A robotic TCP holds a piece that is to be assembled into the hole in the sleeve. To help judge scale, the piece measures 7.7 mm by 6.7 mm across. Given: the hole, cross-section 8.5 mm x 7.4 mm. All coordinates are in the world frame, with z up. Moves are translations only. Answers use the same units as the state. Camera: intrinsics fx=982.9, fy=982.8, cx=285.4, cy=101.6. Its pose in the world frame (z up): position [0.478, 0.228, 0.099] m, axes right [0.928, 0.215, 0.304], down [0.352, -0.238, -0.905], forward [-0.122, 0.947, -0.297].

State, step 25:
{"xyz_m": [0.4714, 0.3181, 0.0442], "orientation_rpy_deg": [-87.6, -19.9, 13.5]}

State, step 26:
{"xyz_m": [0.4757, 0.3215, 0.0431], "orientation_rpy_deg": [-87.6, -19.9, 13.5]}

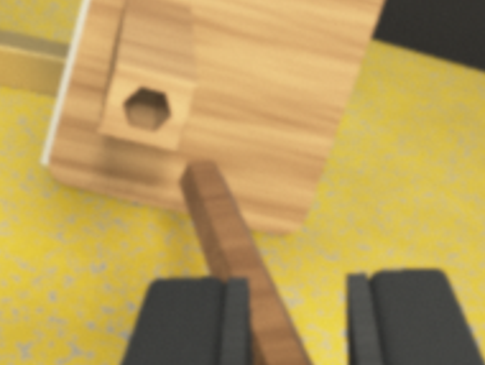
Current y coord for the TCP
0.3215 m

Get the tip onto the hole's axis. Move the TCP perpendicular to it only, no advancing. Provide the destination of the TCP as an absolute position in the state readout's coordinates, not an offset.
[0.4648, 0.3176, 0.0519]

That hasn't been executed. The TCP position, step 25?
[0.4714, 0.3181, 0.0442]
